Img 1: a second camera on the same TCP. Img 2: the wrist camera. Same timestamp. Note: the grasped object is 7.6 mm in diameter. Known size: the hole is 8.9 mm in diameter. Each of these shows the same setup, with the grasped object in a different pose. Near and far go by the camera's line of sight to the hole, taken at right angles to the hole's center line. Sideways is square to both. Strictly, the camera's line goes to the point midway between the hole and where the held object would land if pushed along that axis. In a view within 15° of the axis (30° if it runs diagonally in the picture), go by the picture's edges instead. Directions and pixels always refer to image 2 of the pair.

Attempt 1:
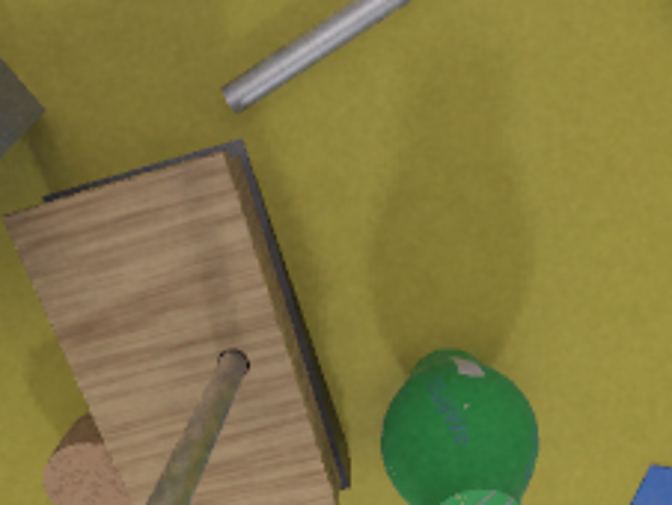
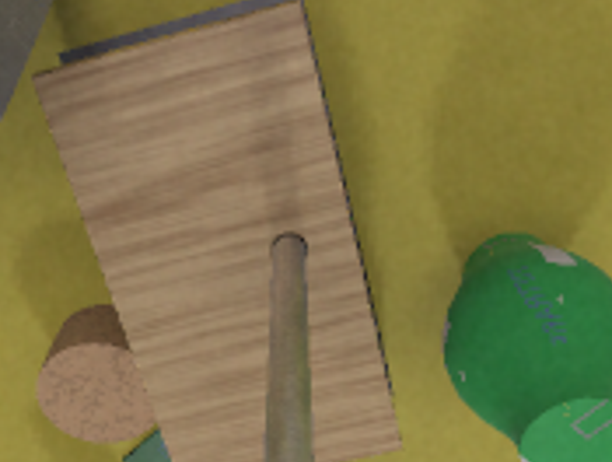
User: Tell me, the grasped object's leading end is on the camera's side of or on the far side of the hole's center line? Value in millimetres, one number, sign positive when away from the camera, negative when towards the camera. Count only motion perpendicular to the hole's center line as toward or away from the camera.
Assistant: 0.0
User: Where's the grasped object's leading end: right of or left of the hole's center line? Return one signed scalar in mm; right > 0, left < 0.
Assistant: 0.0
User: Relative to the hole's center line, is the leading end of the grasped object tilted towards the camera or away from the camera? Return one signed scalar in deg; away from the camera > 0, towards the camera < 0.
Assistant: 0.0
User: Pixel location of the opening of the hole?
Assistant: (289,250)
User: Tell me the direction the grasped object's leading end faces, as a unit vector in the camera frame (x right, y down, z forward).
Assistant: [0.02, -0.49, 0.87]
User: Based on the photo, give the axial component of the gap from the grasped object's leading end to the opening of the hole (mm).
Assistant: 0.2 mm

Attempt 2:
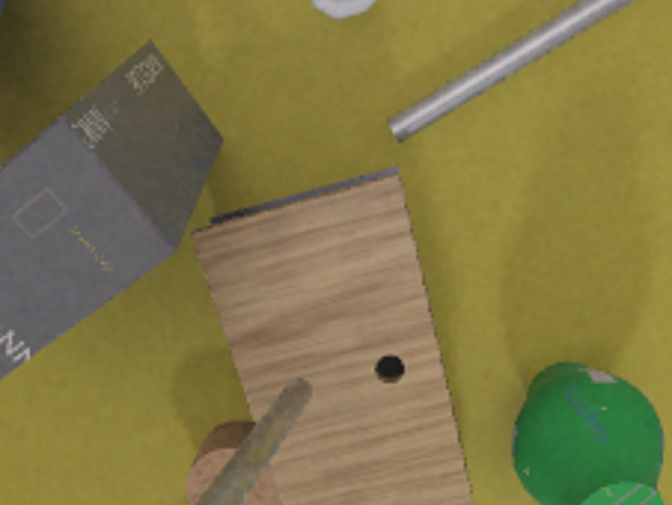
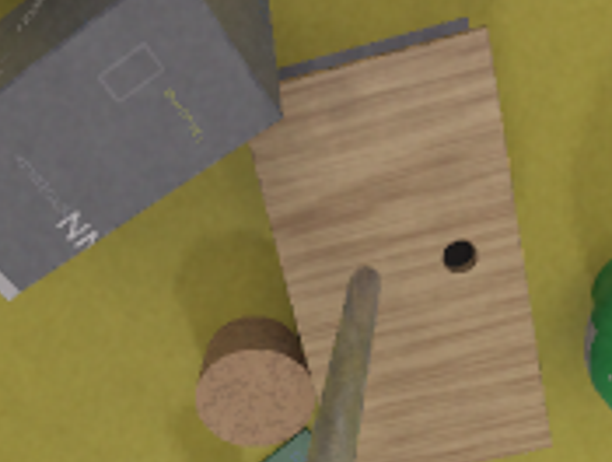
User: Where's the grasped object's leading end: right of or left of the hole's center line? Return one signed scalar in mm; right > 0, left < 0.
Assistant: -23.3
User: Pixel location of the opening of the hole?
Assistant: (460,256)
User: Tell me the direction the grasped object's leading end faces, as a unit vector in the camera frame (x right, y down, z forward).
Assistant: [0.15, -0.43, 0.89]
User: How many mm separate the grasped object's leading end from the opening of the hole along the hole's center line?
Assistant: Unclear from this far: about 12 to 38 mm. A closer look would help.

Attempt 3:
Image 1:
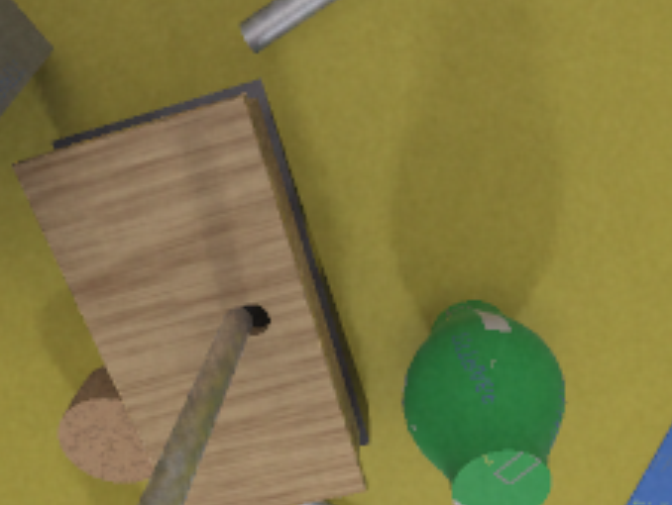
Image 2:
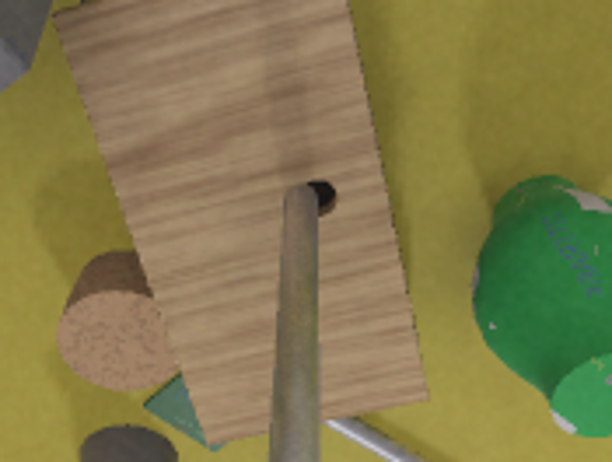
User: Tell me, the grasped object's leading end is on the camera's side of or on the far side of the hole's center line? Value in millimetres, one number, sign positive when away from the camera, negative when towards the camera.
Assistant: 0.0
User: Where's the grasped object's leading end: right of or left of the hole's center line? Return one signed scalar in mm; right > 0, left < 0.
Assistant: -3.9
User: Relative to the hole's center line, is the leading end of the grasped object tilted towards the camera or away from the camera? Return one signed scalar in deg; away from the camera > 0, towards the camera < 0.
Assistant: -1.2
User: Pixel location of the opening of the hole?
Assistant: (318,198)
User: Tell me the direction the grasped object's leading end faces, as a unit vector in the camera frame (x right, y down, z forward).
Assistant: [0.04, -0.57, 0.82]
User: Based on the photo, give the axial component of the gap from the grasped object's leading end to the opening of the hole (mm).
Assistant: 0.4 mm
